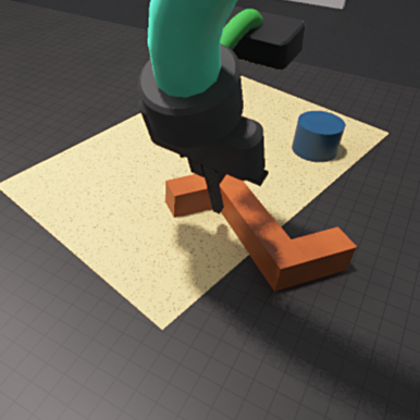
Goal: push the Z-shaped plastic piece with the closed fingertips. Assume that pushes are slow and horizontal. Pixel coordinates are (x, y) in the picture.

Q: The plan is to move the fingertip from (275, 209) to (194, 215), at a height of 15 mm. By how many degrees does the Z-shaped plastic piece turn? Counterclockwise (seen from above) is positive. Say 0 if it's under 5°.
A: 26
